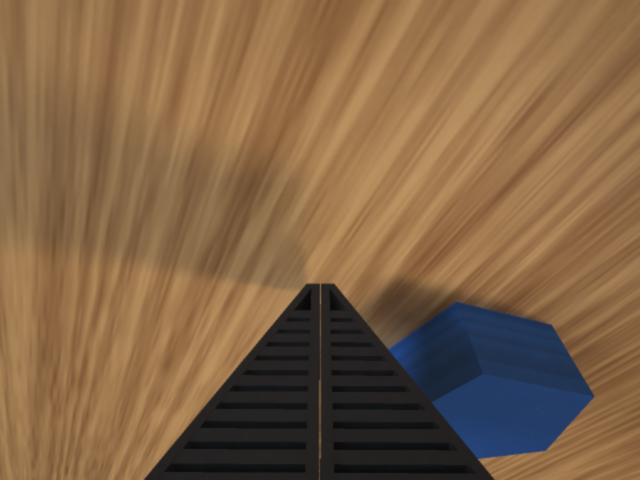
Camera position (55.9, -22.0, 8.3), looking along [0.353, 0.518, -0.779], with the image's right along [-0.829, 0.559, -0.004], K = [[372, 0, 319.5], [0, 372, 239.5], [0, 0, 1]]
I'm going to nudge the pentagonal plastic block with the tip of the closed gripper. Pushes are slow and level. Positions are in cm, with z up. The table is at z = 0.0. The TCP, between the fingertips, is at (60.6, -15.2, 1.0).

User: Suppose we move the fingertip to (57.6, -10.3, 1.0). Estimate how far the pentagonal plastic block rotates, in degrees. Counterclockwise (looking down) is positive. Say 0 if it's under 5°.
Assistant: -30
